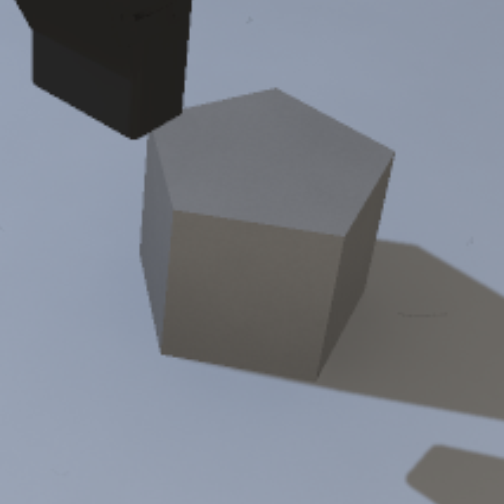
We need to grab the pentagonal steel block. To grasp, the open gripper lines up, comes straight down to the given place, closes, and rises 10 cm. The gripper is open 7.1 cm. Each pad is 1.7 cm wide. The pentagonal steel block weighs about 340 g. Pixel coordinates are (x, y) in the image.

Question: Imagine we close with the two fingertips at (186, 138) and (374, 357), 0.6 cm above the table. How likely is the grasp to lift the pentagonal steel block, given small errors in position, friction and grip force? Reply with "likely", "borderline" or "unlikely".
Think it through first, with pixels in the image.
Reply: Way in: clear.
The fingers overlap it by 2.7 cm from their tips.
Width at the pads: 4.1 cm
Once gripped, the pads press on it about 20° from head-on.
Weight: about 340 g
Center of mass: (256, 229), 1.0 cm horizontally from the middle of where it's gripped
The pads can hold that.
Answer: likely
